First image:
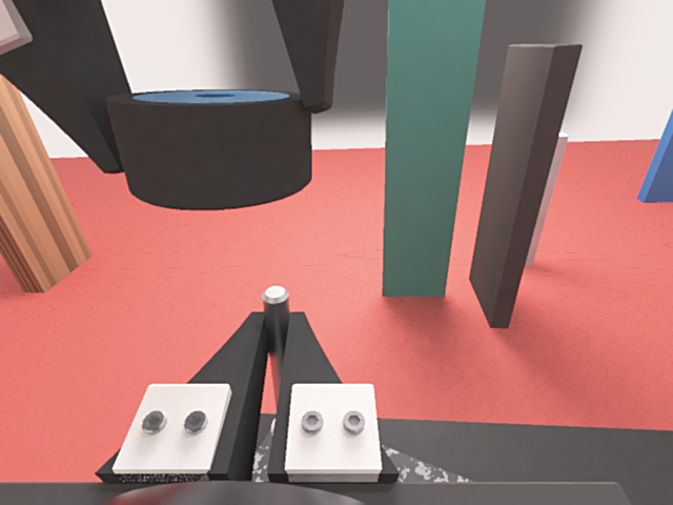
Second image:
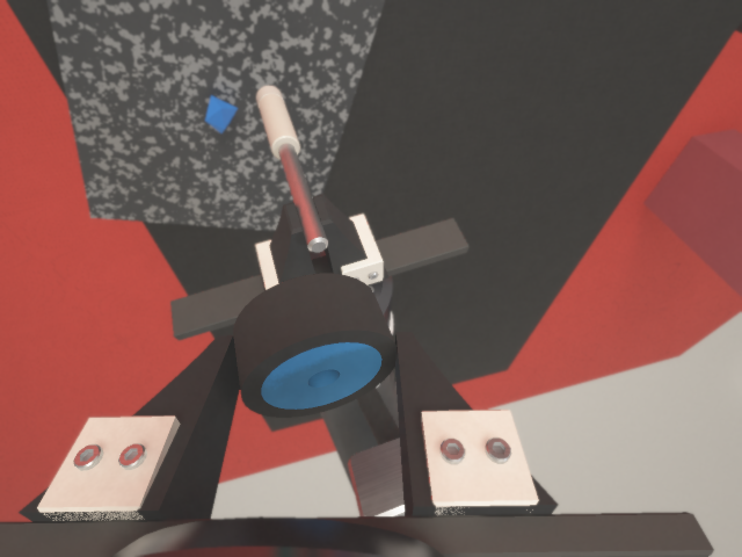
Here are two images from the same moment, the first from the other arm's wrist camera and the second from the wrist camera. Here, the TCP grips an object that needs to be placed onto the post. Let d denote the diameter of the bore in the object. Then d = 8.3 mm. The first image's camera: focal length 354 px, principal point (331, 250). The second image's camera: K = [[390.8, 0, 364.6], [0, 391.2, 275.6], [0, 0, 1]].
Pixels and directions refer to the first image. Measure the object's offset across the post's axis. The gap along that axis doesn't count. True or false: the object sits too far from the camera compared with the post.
True

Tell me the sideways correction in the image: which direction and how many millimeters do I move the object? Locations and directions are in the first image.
Right, 8.2 mm

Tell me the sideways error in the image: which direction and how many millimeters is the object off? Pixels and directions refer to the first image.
Left, 8.2 mm

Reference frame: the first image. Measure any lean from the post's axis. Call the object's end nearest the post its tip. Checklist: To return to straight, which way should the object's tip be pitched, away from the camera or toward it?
The tip should be pitched 2.6° away from the camera.

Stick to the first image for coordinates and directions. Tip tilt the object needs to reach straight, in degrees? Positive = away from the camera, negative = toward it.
+2.6°
